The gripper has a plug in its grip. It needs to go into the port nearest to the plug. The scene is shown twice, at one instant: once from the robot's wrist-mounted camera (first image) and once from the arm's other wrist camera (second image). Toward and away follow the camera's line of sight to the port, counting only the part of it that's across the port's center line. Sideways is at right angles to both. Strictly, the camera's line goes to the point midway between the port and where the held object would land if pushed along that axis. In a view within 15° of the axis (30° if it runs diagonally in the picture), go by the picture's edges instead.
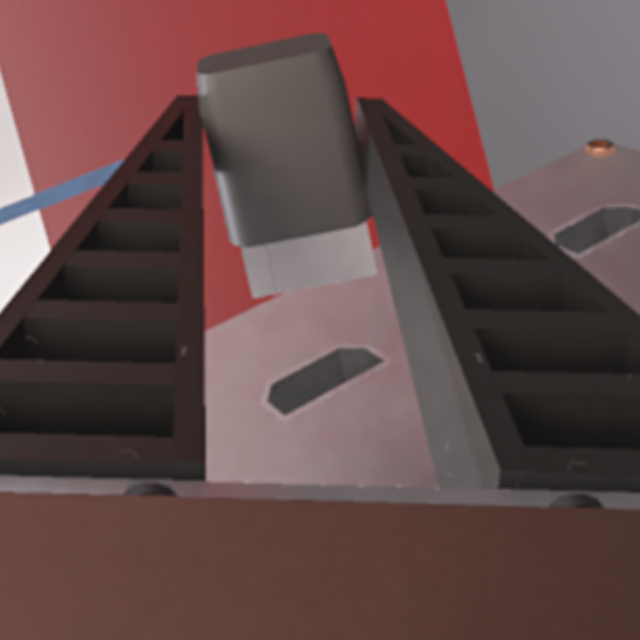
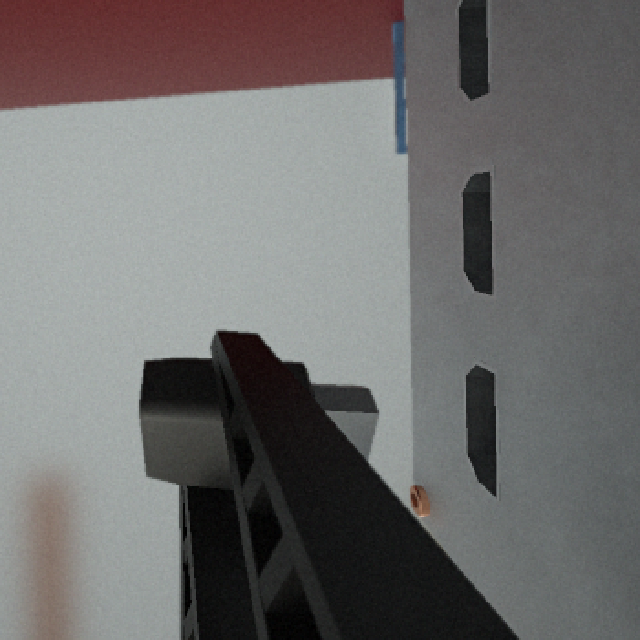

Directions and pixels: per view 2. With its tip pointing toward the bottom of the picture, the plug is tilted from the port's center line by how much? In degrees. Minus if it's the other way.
1

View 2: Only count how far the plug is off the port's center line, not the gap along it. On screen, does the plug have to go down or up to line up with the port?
Up

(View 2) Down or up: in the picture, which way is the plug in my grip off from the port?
down

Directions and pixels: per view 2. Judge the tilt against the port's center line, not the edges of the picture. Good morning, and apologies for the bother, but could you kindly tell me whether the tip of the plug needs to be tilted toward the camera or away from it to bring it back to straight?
Away

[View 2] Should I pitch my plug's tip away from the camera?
Yes.

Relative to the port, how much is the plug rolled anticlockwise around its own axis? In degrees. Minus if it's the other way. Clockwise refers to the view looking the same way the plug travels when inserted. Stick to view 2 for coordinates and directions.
-30

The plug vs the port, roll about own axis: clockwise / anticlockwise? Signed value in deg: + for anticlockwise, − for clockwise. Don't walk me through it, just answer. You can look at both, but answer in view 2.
-30

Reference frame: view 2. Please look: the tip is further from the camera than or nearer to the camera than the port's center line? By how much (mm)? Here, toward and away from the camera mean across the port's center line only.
Nearer, 4 mm

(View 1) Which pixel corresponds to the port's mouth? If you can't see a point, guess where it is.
[320, 376]

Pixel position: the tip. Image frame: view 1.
[312, 275]

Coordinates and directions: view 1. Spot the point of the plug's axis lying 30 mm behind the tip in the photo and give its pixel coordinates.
[272, 97]

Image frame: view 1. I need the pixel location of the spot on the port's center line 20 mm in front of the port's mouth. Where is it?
[297, 267]

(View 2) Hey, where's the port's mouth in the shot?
[480, 425]

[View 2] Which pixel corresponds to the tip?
[364, 432]

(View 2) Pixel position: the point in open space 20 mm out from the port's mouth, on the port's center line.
[357, 419]

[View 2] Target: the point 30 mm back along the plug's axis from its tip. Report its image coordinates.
[186, 421]

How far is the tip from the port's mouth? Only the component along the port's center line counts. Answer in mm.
21 mm

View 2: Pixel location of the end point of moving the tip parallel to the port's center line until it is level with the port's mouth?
[497, 439]

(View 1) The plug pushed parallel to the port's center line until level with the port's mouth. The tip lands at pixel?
[336, 390]

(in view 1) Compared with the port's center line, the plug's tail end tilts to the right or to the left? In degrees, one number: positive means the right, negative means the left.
-1
